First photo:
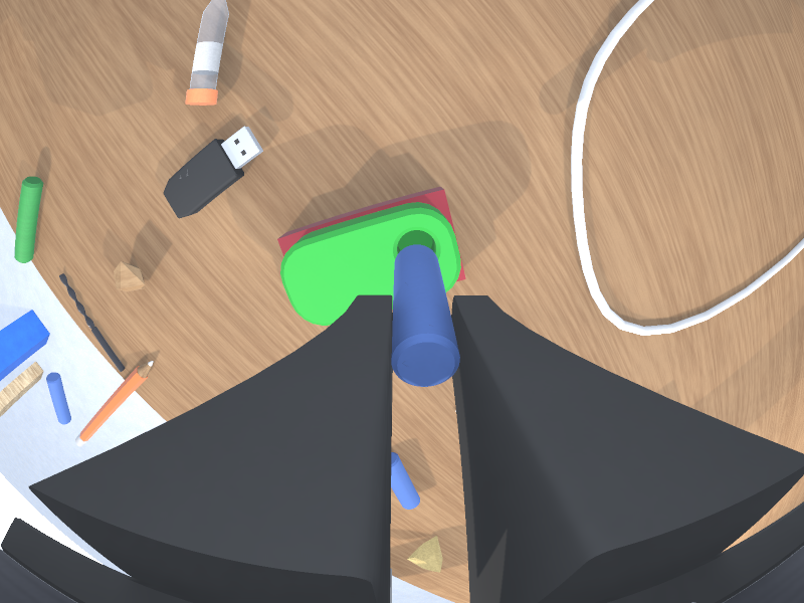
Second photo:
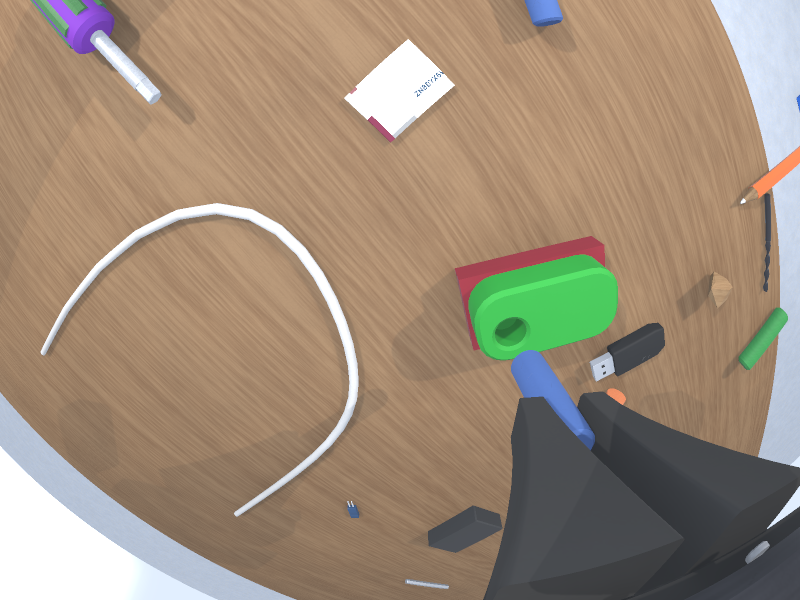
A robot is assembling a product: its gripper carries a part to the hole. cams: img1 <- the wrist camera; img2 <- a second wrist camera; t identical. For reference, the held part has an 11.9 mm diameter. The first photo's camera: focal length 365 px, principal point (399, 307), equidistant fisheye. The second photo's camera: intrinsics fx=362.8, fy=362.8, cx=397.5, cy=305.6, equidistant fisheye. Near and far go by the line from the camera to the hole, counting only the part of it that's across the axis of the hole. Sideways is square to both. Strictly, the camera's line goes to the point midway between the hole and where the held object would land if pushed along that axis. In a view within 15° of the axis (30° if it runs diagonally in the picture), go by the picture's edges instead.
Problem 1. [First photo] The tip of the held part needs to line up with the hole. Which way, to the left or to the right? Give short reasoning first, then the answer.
Tip at (416, 263), hole at (416, 250)
Gap along the axis ≈ 17.3 mm
Pushed straight in, it lands at (413, 247)
Its miss has a component of 3.1 px to the left
Scale that way ≈ 3.17 px/mm
Offset = 3.1 / 3.17 = 1.0 mm
=> right

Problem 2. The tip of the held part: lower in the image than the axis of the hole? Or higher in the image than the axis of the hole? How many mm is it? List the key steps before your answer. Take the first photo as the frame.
Tip at (416, 263), hole at (416, 250)
Gap along the axis ≈ 17.3 mm
Pushed straight in, it lands at (413, 247)
Its miss has a component of 2.6 px toward the top of the picture
Scale that way ≈ 3.06 px/mm
Offset = 2.6 / 3.06 = 0.8 mm
=> 0.8 mm higher

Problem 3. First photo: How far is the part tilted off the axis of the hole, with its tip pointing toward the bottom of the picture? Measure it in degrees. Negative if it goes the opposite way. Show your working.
Tip at (416, 263)
30 mm back along its center line: (422, 325)
If it were straight, that would be at (423, 309)
The difference has a component of 16.1 px toward the bottom of the picture
At about 4.62 px/mm, that's 16.1 / 4.62 = 3.5 mm
Its back end leans asin(3.5 / 30) = 7° that way, so its tip points toward the top of the picture
=> -7

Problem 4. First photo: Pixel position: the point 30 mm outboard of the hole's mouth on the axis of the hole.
(422, 282)

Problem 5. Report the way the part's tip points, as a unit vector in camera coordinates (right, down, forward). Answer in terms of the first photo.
[0.00, -0.51, 0.86]

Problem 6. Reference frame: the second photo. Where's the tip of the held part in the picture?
(526, 364)

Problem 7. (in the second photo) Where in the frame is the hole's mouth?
(511, 334)

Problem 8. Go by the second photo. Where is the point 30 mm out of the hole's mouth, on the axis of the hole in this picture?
(535, 386)

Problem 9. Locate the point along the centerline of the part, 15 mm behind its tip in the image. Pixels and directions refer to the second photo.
(541, 388)

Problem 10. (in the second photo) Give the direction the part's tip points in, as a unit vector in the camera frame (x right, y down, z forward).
[0.00, -0.37, 0.93]

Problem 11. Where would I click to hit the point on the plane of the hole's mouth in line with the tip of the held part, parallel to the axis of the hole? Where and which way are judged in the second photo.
(513, 336)

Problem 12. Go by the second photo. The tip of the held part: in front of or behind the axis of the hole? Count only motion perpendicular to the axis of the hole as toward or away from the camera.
behind

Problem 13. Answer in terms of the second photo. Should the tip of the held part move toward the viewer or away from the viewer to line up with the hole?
toward
